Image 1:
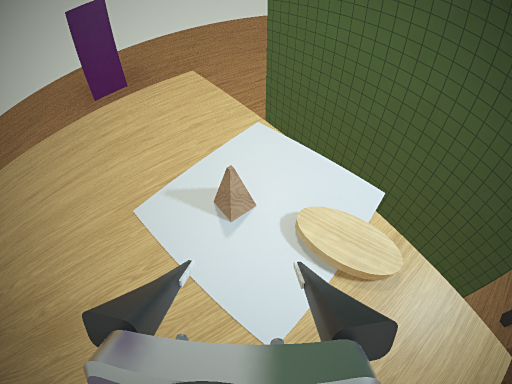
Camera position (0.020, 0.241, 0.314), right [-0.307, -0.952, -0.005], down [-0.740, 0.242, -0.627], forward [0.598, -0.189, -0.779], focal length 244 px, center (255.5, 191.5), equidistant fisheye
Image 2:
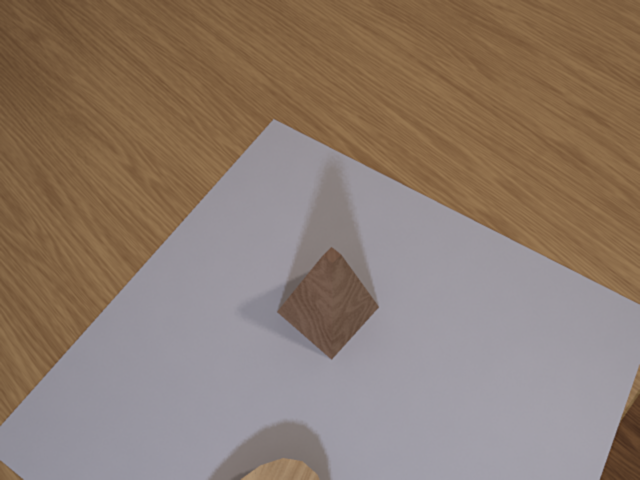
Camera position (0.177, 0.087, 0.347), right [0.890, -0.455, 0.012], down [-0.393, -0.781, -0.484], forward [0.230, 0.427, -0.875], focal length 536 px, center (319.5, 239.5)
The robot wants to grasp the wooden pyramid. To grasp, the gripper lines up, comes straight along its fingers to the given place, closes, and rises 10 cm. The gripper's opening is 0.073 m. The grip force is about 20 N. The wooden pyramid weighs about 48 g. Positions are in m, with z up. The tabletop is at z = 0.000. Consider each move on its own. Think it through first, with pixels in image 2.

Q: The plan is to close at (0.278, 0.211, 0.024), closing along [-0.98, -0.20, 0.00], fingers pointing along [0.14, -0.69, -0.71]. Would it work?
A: Open fingertips: (321, 300) and (403, 239)
Their height above the table: 0.024 m
Way in: a finger hits the wooden pyramid at (308, 276).
Answer: No.

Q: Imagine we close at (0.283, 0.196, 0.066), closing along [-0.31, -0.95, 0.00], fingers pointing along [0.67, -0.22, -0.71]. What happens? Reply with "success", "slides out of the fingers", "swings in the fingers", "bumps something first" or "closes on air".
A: Open fingertips: (377, 204) and (404, 313)
Their height above the table: 0.066 m
Way in: clear.
Between the pads: nothing. They close 0.008 m to the side of it.
Answer: closes on air

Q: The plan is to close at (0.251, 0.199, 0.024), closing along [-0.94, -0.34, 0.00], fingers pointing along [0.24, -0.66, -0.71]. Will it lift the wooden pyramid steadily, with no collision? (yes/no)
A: Open fingertips: (296, 340) and (372, 264)
Their height above the table: 0.024 m
Way in: clear.
The fingers overlap it by 0.029 m from their tips.
Width at the pads: 0.037 m
Once gripped, the pads press on it about 15° from head-on.
Weight: about 48 g
Center of mass: (329, 295)
The pads can hold that.
Answer: yes
